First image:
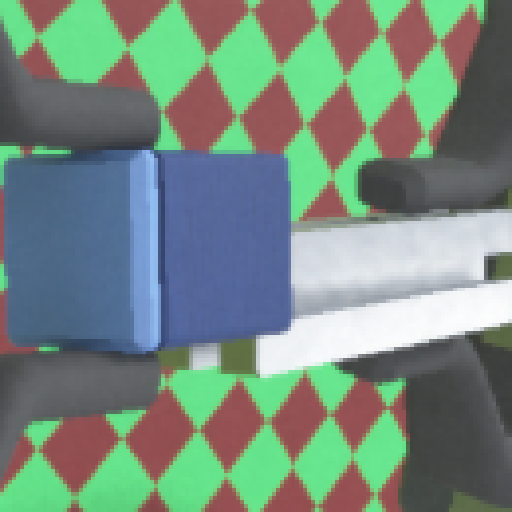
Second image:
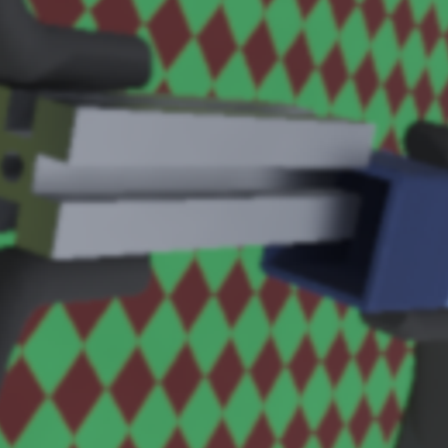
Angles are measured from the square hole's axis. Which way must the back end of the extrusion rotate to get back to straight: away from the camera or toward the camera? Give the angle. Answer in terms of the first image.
Away from the camera, 2°
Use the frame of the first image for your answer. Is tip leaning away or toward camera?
away
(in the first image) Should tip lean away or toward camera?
toward
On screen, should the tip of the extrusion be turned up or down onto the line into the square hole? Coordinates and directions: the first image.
up
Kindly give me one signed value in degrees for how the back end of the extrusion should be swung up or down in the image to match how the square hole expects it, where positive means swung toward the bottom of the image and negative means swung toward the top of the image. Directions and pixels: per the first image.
+2°
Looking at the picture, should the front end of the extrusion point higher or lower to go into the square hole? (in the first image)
higher
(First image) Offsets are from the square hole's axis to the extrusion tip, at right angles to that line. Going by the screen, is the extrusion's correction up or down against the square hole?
The correction is up on the screen.
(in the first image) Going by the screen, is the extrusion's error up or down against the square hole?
The error is down on the screen.
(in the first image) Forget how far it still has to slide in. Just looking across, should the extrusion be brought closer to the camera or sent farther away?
closer
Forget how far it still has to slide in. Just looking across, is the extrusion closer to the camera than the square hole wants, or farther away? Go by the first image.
farther away
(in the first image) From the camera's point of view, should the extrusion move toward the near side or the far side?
Toward the near side.
